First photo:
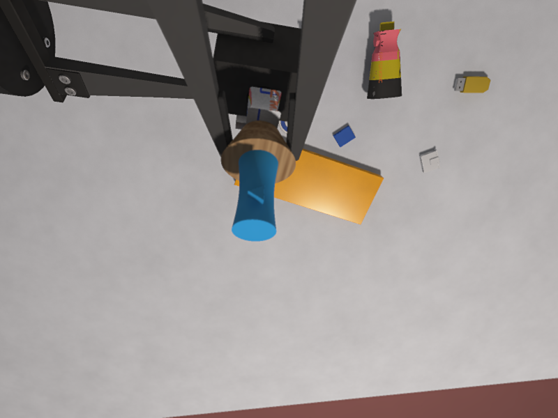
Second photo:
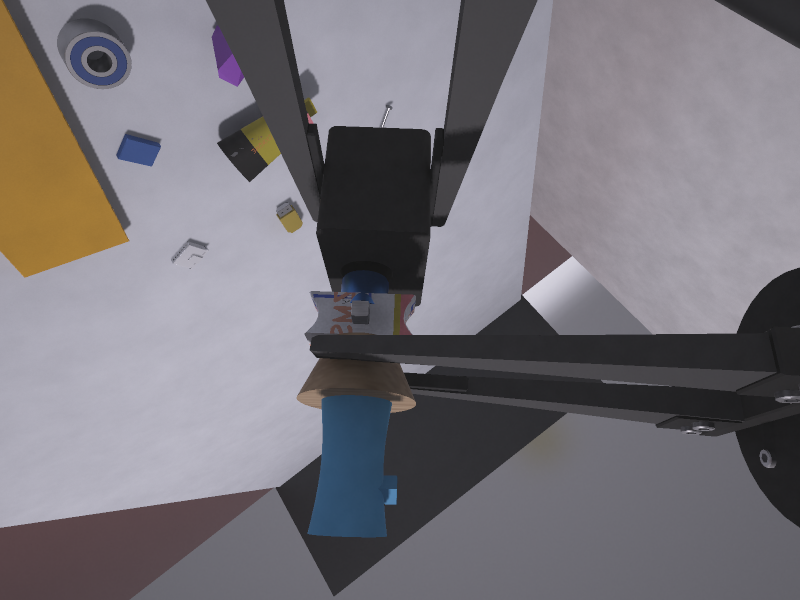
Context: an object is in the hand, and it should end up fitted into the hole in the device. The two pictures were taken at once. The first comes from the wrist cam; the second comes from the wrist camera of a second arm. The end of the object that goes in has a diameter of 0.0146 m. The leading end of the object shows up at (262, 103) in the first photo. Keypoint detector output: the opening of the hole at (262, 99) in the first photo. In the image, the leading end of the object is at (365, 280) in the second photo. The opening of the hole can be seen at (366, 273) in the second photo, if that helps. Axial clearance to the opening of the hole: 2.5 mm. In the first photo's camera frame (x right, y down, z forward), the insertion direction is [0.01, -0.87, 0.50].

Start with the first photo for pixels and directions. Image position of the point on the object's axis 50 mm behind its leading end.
(257, 186)

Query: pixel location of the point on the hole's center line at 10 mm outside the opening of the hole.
(261, 113)

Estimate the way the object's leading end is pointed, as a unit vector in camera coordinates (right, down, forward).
[0.02, -0.87, 0.50]

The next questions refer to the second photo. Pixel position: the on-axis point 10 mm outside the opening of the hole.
(364, 302)

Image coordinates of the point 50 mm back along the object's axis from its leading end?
(353, 446)

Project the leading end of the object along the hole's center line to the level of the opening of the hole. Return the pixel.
(366, 273)

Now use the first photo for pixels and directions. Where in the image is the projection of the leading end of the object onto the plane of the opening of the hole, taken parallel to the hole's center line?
(262, 100)
